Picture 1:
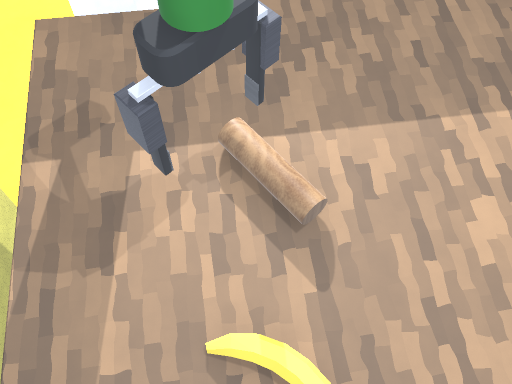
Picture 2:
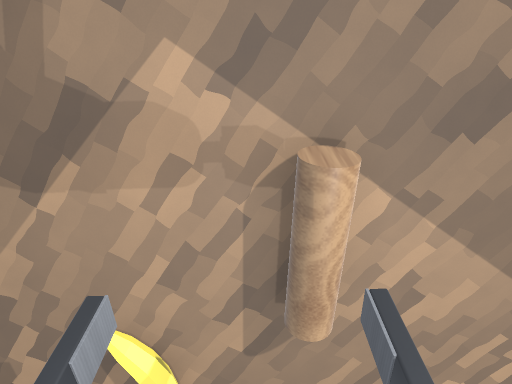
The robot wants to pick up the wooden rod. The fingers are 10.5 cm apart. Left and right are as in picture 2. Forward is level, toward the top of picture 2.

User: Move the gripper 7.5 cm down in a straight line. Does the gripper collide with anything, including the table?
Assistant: Yes.
